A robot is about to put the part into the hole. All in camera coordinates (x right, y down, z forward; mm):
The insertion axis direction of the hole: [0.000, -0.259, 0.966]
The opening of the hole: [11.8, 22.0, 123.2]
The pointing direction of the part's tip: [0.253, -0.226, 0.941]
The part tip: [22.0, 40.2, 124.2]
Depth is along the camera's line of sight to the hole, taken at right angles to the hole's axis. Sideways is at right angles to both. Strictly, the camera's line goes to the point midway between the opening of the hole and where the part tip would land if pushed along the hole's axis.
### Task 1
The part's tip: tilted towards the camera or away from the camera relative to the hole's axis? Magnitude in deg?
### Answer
5.4° away
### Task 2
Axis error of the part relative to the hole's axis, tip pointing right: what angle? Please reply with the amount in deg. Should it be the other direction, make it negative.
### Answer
+13.7
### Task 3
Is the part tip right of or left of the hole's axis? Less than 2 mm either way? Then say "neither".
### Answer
Right
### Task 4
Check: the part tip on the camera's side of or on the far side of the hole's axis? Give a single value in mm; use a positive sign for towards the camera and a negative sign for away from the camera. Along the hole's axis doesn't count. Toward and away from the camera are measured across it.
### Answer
-20
